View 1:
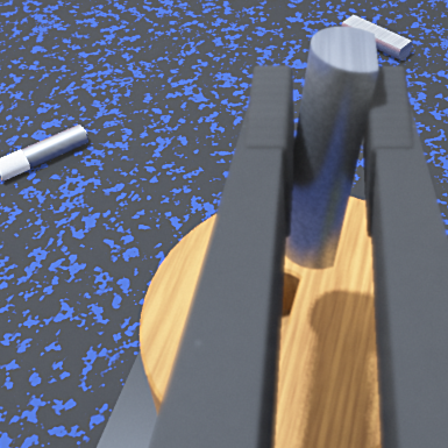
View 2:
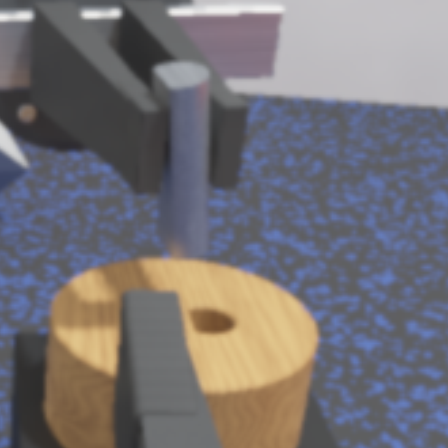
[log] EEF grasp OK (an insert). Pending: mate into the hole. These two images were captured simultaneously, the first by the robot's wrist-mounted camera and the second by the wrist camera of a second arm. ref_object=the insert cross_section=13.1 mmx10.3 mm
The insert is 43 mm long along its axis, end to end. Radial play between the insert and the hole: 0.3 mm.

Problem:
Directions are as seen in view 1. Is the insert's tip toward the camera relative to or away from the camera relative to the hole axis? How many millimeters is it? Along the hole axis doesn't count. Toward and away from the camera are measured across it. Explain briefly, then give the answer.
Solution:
View 1: tip at (313, 242), hole at (275, 296)
View 2: tip at (181, 245), hole at (207, 319)
Let g be the gap along the axis, d the offset away from view 1's camera, and s the offset to the right in view 1
s ≈ 8.0 mm
In view 1 it looks 9.0 mm out along the axis: 0.59 g + 0.81 d - 0.03 s = 9.0
In view 2 it looks 16.4 mm out along the axis: 0.88 g - 0.42 d - 0.24 s = 16.4
Solving: g = 19.5 mm, d = -2.8 mm
Answer: 2.8 mm toward

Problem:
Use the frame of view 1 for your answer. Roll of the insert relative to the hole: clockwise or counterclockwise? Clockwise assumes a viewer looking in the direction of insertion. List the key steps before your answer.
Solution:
Across its tip, its midline runs from (286, 239) to (340, 245)
Matched to the hole, that would run from (287, 235) to (340, 249)
So it's rolled about 11° counterclockwise
Answer: Counterclockwise

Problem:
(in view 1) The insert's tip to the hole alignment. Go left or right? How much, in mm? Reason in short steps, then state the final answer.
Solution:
Tip at (313, 242), hole at (275, 296)
Gap along the axis ≈ 19.5 mm
Pushed straight in, it lands at (314, 305)
Its miss has a component of 39.3 px right
Scale that way ≈ 4.89 px/mm
Offset = 39.3 / 4.89 = 8.0 mm
Answer: 8.0 mm left

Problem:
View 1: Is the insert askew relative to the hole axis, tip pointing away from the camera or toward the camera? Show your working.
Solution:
If it were straight, the insert would be seen about 40° from end-on
It's seen about 44° from end-on
Its top leans 44 - 40 = 4° away from the camera, so its tip points toward the camera
Answer: Toward

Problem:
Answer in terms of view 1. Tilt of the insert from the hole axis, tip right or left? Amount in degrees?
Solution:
9° left
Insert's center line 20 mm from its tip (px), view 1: (330, 161)
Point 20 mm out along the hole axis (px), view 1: (270, 232)
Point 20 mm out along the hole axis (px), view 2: (217, 245)
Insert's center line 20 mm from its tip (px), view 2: (179, 170)
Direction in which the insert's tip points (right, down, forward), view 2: [0.09, 0.80, 0.59]
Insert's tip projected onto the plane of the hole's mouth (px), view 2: (172, 318)

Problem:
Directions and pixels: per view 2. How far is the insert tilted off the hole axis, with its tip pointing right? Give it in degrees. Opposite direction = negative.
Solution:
6

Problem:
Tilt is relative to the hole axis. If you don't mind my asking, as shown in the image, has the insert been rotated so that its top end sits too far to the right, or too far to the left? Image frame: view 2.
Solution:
Its top end sits 6° too far to the left.
